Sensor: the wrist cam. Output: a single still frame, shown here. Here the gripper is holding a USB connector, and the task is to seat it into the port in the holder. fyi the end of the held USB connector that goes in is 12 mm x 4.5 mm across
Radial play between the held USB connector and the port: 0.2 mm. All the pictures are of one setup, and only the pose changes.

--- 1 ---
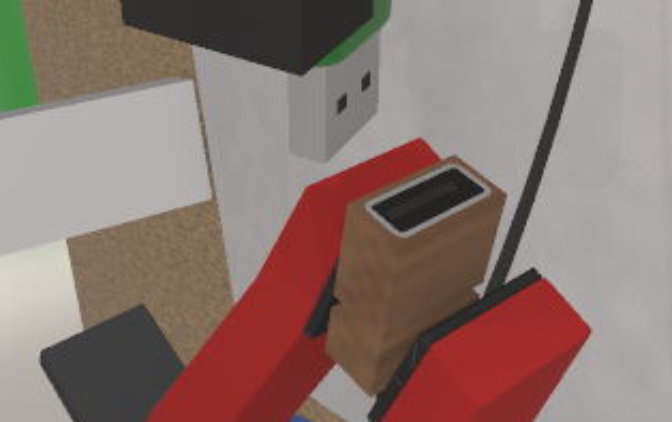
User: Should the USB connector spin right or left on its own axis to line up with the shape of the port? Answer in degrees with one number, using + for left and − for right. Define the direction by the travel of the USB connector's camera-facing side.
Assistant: 21
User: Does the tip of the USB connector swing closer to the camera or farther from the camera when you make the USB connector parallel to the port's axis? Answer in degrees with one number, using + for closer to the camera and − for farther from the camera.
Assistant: -3
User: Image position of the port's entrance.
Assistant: (429, 198)

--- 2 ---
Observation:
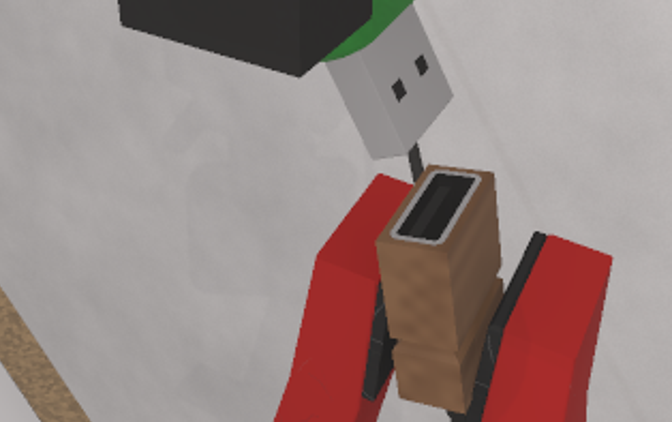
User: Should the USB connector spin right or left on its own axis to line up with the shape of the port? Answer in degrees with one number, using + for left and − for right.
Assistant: -4
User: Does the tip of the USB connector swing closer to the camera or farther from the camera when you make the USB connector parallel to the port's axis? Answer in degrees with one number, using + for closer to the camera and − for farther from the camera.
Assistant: -7
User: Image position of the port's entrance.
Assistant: (437, 205)

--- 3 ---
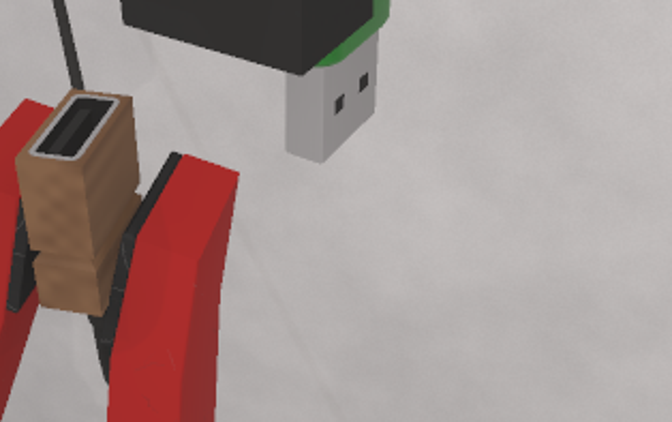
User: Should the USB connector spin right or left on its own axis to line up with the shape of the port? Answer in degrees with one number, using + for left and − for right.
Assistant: -19
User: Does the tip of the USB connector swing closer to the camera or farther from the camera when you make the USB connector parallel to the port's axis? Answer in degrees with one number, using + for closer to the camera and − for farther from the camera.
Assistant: 0
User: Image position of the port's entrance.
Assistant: (76, 125)

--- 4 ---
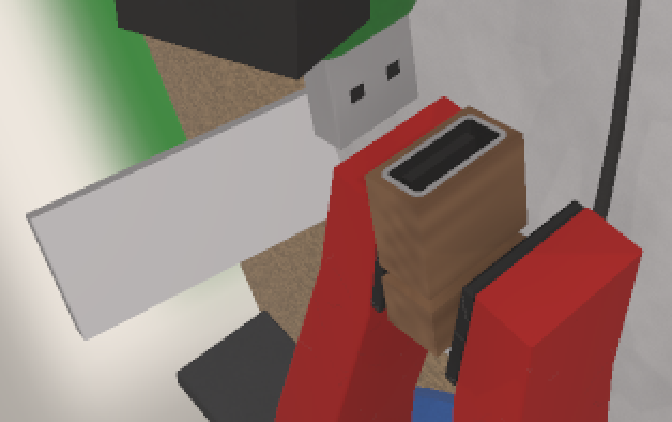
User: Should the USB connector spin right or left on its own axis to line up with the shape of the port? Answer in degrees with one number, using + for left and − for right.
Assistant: 2
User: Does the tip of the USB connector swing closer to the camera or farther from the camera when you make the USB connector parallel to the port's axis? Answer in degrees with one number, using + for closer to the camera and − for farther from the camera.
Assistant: 0
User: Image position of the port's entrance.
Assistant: (444, 154)

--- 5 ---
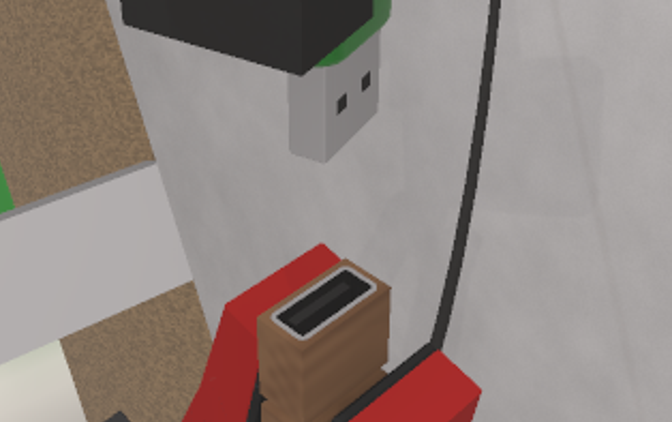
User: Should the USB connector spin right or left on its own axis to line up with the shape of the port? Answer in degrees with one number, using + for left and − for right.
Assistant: 15
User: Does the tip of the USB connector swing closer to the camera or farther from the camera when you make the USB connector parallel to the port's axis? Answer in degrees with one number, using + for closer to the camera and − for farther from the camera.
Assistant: 0
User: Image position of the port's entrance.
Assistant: (325, 301)

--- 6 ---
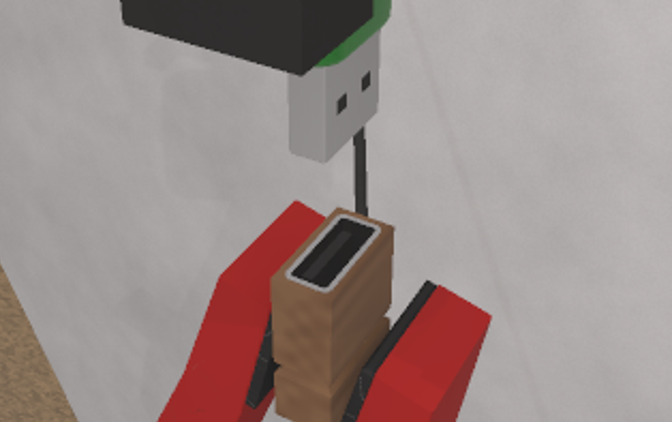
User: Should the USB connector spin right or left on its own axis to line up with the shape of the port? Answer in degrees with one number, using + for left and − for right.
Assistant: 0
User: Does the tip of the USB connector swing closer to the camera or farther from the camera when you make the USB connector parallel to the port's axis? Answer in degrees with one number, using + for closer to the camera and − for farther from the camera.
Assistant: 0
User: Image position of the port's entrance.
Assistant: (334, 251)

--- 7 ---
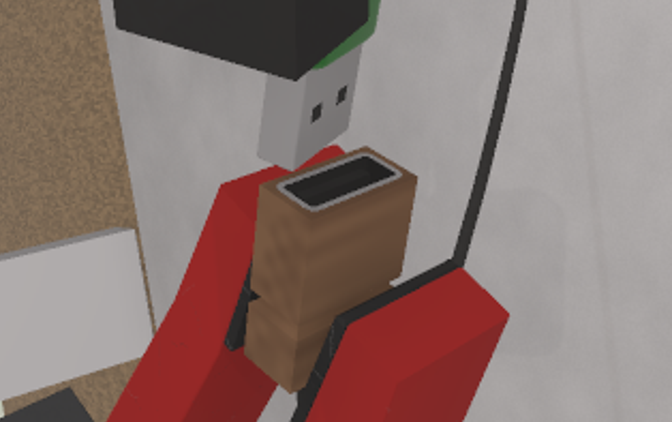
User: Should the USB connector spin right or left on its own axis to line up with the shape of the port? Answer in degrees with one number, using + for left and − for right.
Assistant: 18
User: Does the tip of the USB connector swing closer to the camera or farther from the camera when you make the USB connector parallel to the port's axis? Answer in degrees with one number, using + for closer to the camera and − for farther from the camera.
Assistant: 2
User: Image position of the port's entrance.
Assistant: (340, 180)

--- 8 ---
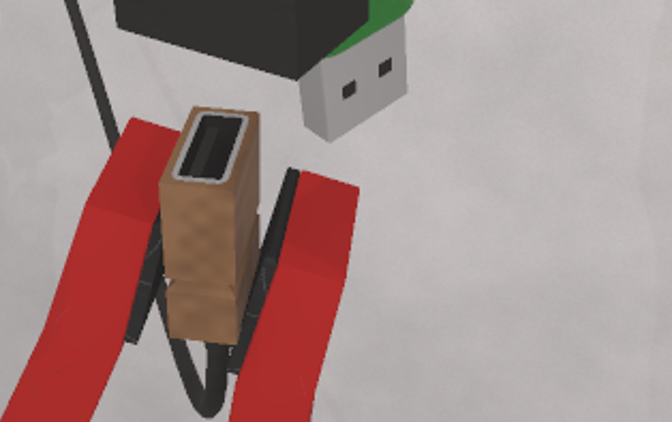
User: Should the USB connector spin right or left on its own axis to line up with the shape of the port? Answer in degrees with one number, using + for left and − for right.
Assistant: -42
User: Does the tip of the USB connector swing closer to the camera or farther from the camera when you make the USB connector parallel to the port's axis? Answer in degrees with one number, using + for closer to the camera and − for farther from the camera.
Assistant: 7
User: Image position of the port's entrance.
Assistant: (212, 145)
